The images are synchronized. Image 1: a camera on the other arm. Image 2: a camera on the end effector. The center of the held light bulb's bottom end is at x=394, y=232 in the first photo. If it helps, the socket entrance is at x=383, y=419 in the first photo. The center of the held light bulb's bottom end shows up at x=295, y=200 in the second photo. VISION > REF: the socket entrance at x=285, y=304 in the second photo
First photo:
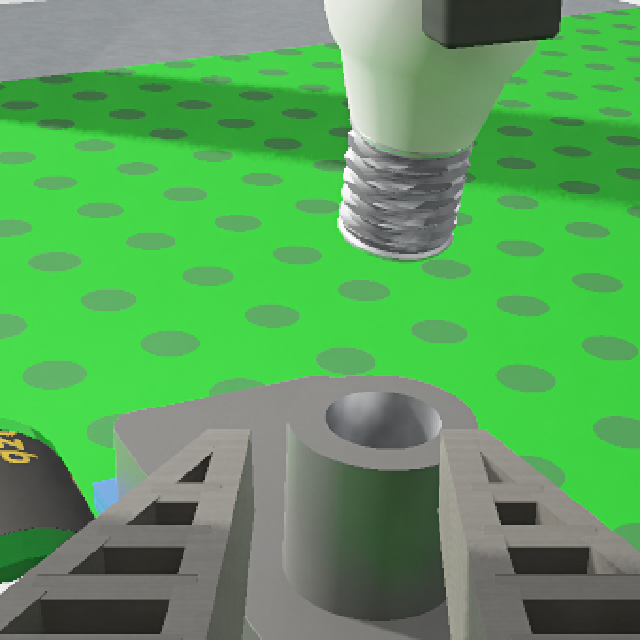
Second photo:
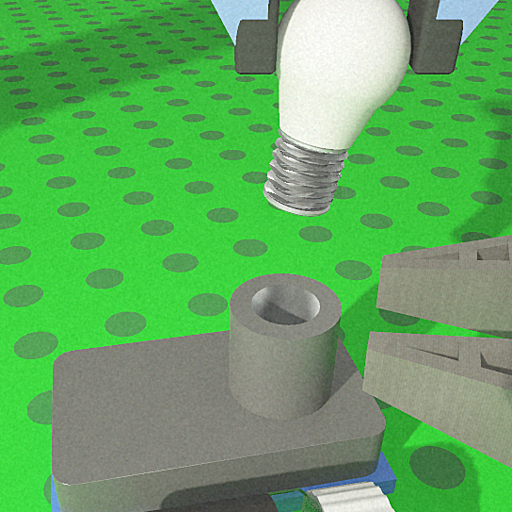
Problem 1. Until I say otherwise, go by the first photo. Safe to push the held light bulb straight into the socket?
No. Tilt the held light bulb's back end 5° to the left and 11° away from the viewer, pivoting on its leading end. Shift the held light bulb 1 mm away from the viewer. Then push it straight in.
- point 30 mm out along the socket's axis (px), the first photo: x=401, y=193
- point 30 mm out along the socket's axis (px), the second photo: x=294, y=178
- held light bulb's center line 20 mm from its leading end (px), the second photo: x=325, y=101
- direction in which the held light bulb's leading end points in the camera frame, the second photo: [-0.21, 0.82, 0.54]
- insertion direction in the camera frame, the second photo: [0.00, 0.83, 0.56]
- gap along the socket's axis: 26 mm
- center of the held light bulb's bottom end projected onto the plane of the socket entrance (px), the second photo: x=288, y=305
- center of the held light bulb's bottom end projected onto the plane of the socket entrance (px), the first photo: x=379, y=421

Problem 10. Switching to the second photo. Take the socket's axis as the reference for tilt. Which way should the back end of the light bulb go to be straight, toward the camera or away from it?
Toward the camera, by 2°.

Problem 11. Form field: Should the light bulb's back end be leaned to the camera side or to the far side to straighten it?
The back end should be leaned 2° to the camera side.

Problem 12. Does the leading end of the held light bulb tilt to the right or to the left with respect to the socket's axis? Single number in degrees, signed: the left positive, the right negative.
12

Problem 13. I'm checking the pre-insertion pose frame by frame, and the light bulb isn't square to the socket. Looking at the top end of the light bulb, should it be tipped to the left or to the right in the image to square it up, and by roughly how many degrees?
To the left, about 12°
